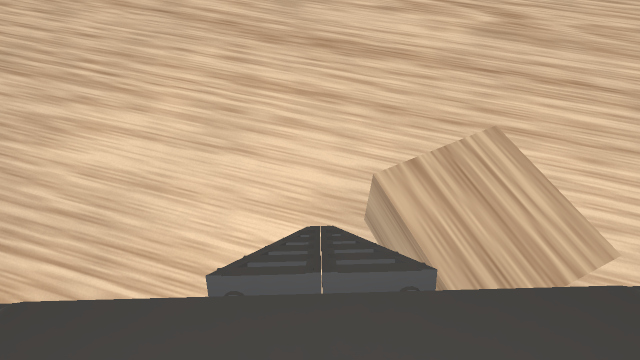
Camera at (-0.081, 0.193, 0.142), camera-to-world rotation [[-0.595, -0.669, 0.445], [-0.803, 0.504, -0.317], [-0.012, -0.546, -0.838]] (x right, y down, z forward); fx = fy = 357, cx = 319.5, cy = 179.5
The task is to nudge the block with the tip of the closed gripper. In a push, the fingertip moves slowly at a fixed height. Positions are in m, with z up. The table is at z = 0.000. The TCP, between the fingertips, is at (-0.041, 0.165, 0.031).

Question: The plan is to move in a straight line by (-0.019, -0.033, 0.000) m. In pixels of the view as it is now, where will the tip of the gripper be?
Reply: (432, 224)

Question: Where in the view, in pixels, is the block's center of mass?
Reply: (469, 234)

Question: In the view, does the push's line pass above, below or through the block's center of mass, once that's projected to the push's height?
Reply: Through it

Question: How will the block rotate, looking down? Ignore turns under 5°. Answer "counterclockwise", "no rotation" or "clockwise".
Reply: no rotation
